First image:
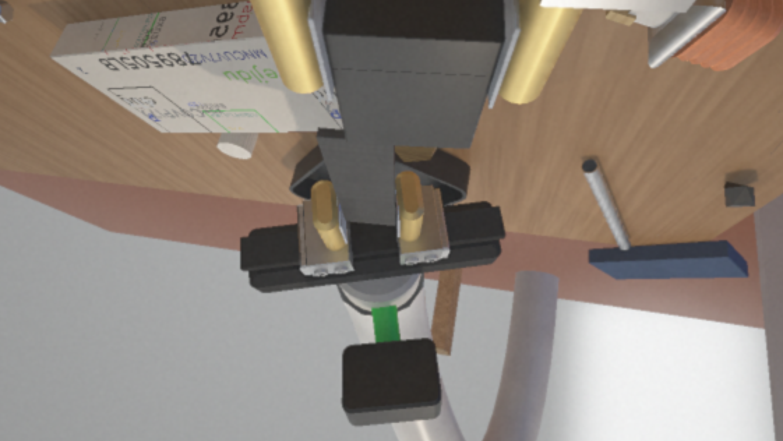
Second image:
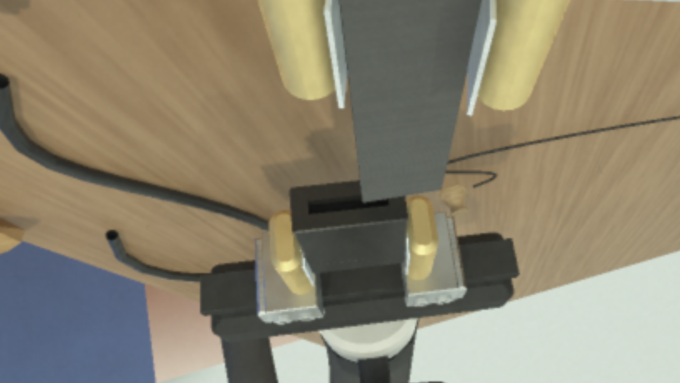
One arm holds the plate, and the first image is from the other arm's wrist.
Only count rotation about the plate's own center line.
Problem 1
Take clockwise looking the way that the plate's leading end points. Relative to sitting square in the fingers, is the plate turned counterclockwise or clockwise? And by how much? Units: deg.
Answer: Counterclockwise, 13.0°

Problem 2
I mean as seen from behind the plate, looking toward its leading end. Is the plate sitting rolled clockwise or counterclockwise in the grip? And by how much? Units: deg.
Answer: Counterclockwise, 13.0°

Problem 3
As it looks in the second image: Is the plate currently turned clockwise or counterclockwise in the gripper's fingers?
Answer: Counterclockwise

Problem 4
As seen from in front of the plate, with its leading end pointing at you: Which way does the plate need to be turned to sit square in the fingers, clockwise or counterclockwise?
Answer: Counterclockwise

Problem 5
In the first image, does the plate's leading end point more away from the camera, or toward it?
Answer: Toward
